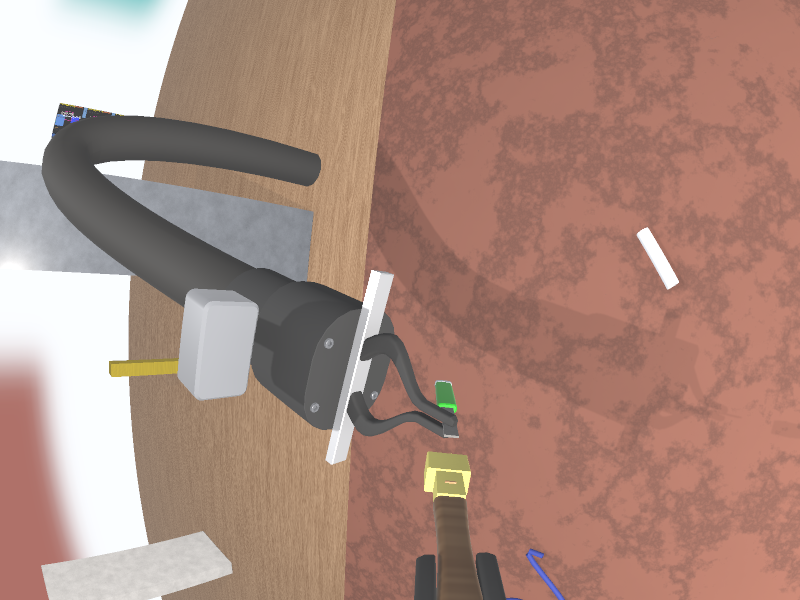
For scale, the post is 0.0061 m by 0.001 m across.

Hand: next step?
Shift the grasped part 3.5 mm to the right. Then slide it straight on.
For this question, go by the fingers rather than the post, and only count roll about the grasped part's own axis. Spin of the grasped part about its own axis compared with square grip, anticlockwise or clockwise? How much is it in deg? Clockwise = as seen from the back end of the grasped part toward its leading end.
8° clockwise
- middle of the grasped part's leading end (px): (445, 464)
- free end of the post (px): (451, 436)
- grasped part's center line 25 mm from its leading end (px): (449, 499)
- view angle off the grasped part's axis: 25°
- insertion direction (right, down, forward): [0.05, -0.04, 1.00]
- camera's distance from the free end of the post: 17.4 cm
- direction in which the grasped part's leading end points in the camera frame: [0.04, -0.04, 1.00]
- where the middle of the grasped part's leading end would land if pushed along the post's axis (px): (442, 437)
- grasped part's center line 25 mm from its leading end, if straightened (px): (448, 499)
